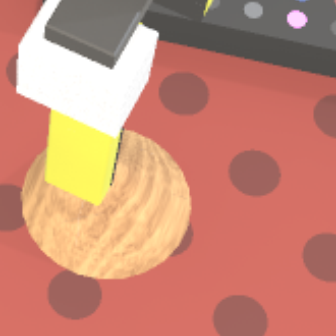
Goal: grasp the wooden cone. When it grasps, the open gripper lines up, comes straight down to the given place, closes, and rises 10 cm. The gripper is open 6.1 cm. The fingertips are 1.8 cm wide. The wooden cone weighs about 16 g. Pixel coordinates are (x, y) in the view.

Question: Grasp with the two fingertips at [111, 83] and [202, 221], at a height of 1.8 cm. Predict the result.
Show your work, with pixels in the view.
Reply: Way in: clear.
The fingers overlap it by 0.1 cm from their tips.
They only catch its edge, so the first finger pushes it aside.
Answer: A finger catches its edge, and pushes it aside.
